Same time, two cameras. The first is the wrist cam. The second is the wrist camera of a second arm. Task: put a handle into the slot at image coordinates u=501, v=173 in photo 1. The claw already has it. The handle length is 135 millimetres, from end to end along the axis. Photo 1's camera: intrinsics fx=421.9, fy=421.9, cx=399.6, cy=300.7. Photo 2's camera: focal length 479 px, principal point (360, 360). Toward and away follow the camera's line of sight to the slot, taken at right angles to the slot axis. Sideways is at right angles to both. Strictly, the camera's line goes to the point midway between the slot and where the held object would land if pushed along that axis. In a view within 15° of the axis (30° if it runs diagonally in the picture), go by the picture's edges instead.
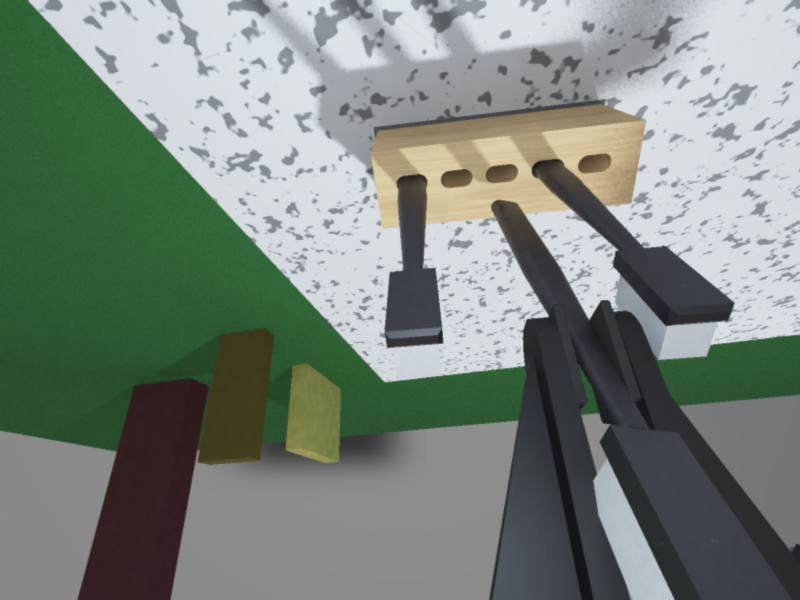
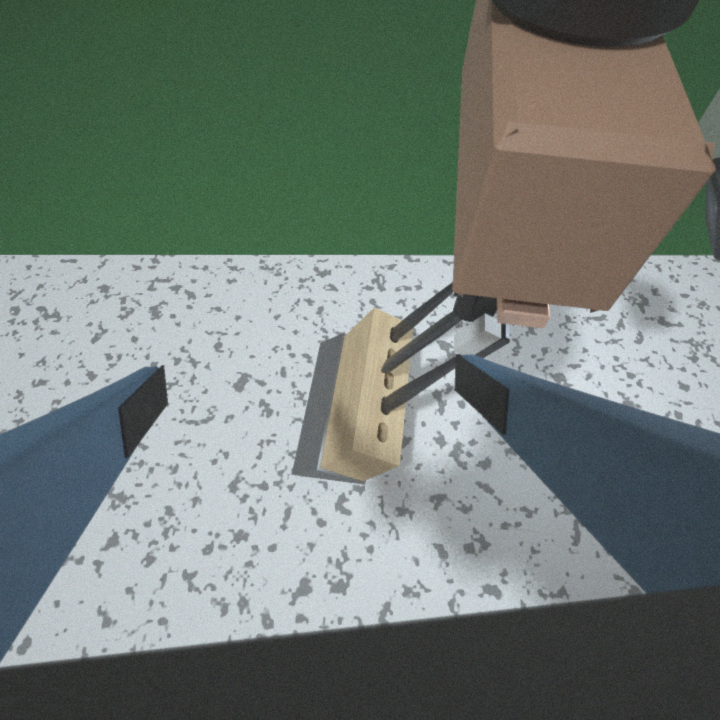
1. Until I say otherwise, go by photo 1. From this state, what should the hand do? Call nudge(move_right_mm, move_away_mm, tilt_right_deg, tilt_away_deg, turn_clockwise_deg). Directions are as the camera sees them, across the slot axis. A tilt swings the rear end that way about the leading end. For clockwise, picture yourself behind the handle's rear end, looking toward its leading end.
nudge(5.3, -7.4, 0, 0, -15)

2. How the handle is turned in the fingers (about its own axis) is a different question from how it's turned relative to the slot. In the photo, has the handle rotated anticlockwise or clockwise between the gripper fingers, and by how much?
It has rotated 15.3° clockwise between the fingers.

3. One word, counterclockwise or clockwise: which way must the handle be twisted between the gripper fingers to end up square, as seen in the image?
counterclockwise

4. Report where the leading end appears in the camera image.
(503, 204)

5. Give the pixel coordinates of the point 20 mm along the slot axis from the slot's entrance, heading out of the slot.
(512, 189)

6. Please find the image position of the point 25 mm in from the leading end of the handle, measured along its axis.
(517, 229)

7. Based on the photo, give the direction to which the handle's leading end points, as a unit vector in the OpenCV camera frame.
[0.02, -0.53, 0.85]

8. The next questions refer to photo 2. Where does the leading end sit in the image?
(383, 368)

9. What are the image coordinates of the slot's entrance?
(388, 380)

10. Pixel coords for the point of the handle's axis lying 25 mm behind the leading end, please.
(407, 351)

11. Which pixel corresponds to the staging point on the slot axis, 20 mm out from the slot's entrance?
(407, 367)

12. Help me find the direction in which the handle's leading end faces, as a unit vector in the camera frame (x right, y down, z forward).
[-0.49, 0.40, 0.78]

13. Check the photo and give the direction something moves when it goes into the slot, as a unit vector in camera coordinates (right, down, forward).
[-0.49, 0.40, 0.78]

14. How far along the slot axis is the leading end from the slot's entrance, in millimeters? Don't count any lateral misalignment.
8.4 mm

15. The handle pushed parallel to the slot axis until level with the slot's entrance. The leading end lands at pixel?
(376, 374)

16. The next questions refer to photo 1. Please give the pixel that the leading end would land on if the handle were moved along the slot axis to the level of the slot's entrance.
(499, 196)

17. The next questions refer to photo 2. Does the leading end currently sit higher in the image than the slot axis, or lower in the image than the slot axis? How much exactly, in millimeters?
higher, 7.6 mm

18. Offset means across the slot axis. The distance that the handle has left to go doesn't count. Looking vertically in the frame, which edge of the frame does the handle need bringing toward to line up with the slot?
The bottom edge
